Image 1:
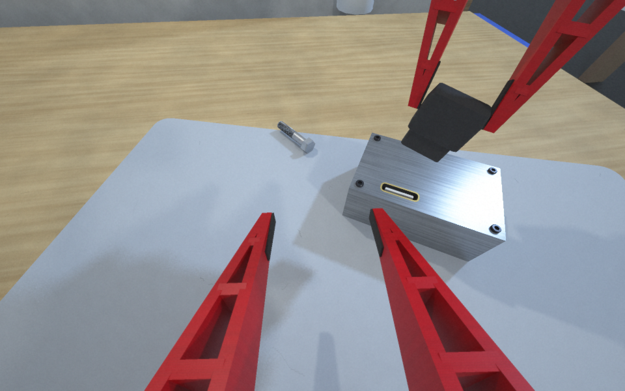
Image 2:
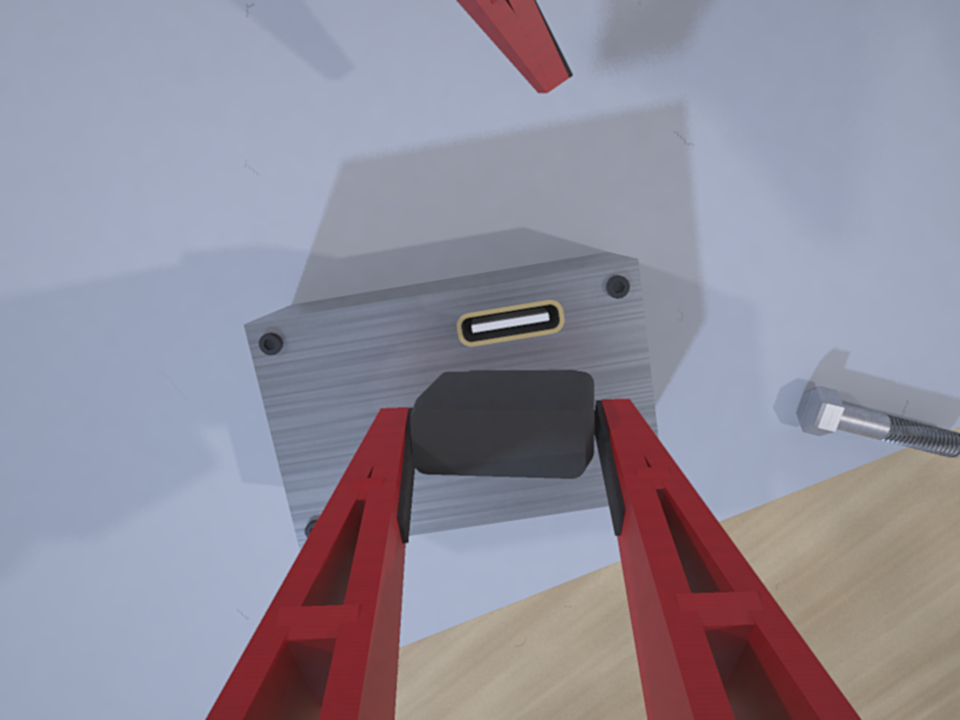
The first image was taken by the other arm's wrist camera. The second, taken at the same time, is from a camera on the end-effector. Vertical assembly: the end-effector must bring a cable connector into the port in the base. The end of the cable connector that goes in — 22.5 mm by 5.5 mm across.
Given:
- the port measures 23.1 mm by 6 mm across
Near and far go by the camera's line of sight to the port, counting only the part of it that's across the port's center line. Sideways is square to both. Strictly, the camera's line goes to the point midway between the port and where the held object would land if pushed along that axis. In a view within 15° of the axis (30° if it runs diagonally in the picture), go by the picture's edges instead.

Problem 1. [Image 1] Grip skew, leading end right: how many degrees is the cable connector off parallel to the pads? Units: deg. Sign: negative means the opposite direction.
-9.5
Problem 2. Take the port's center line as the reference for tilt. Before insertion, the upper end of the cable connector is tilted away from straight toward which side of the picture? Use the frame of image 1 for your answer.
Right
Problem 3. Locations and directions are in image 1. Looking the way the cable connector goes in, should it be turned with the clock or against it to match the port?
Against it
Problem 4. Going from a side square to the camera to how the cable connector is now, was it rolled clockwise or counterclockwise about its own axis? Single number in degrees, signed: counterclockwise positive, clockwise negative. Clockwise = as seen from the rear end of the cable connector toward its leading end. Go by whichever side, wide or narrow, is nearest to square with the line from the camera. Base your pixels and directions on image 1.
11.1
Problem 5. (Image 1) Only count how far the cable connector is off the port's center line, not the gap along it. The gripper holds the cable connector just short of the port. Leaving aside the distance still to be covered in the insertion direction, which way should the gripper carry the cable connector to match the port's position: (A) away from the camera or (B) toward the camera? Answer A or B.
B
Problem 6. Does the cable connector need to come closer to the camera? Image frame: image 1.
Yes.
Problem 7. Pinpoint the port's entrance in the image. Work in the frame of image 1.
[399, 191]
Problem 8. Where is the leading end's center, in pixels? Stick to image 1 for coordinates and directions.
[419, 150]
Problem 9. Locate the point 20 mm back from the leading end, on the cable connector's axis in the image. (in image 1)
[444, 122]
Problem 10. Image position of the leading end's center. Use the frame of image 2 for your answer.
[522, 383]
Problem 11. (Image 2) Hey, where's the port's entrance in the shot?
[510, 323]
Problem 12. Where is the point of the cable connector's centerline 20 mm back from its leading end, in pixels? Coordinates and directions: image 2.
[508, 415]
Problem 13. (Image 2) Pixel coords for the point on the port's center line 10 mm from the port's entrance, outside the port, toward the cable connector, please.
[512, 330]
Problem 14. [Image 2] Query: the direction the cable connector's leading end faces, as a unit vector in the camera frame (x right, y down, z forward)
[0.17, -0.22, 0.96]
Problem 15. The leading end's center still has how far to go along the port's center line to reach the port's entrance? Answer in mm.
30.2 mm
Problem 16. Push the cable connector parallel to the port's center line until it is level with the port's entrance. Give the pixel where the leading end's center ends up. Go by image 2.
[515, 351]
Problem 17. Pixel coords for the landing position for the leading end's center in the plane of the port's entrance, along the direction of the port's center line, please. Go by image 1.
[401, 184]
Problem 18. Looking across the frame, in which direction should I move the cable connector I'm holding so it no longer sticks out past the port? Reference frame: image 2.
To the left.
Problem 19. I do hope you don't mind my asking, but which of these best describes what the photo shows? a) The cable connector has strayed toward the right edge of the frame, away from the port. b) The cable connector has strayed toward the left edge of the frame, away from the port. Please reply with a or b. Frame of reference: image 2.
a
